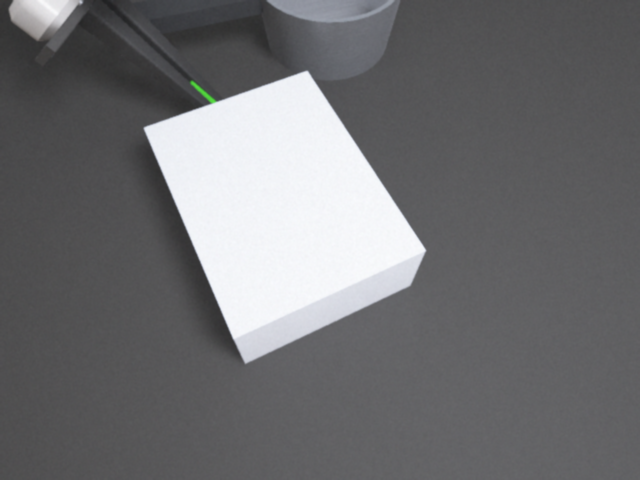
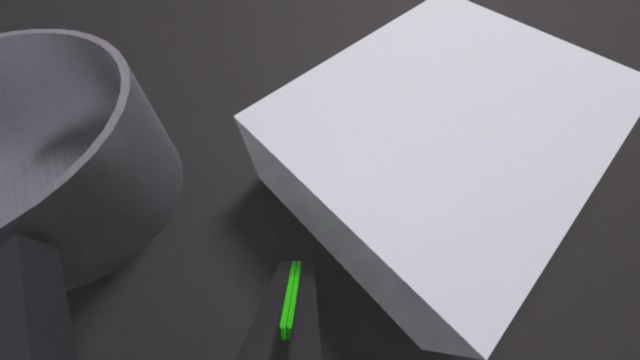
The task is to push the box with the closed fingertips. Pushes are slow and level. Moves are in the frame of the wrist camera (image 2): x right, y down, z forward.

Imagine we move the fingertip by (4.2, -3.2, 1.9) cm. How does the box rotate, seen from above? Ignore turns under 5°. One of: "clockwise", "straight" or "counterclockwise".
straight
